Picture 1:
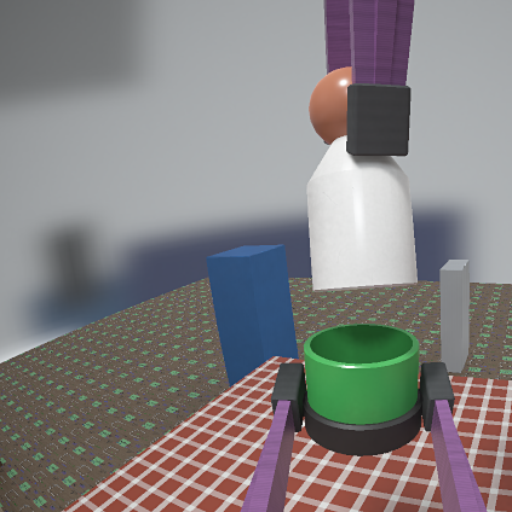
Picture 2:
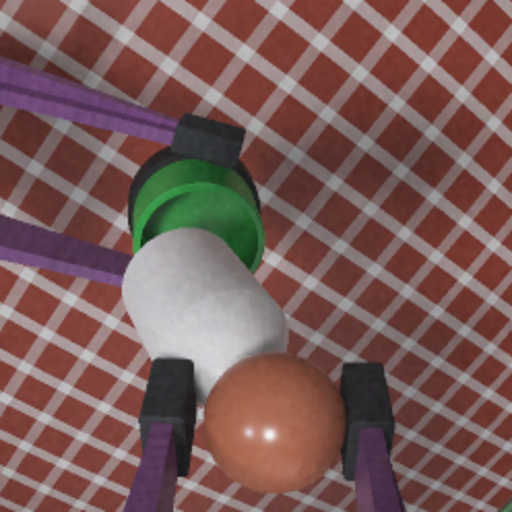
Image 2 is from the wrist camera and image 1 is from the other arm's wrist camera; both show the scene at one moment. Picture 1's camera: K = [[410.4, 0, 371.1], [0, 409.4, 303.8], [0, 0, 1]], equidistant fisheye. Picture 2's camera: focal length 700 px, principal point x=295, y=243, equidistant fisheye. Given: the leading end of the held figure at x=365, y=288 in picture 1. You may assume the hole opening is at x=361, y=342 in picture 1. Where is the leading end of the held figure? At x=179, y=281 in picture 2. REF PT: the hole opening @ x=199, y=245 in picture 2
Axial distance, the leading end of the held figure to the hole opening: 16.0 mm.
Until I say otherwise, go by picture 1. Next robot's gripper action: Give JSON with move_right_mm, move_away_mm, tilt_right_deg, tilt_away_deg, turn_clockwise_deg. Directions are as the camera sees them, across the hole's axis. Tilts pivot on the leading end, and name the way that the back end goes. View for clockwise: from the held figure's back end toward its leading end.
{"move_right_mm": -1.3, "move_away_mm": 5.2, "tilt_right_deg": 3, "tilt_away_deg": -15, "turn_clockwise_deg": 0}
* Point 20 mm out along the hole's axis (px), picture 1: x=359, y=268
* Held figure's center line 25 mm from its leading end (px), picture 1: x=358, y=188
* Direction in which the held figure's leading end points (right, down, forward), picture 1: [0.07, 1.00, 0.03]
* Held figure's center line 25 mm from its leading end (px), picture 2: x=223, y=347
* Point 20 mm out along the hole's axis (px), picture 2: x=207, y=290
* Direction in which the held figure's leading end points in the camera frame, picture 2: [-0.45, -0.43, 0.78]
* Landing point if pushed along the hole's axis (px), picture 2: x=176, y=246
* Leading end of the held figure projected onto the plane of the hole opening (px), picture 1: x=366, y=349

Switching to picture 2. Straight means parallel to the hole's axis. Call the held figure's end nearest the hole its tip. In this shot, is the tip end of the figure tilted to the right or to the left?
It's tilted to the left.

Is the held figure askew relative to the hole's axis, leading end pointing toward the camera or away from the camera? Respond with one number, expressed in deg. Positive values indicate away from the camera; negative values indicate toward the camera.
-2

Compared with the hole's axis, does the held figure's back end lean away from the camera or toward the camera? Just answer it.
Away
